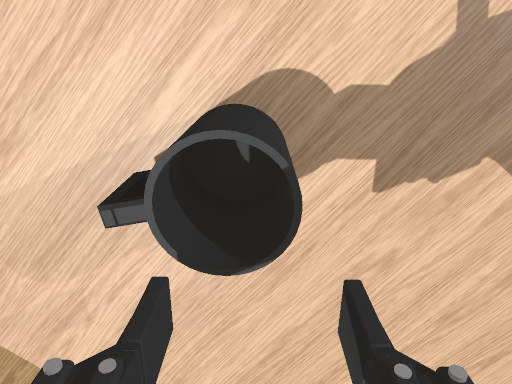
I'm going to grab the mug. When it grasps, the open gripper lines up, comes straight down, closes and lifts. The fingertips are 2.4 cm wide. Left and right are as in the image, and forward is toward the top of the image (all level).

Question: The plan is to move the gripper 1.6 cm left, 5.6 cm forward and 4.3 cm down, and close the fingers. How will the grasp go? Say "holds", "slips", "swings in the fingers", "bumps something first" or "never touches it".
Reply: holds
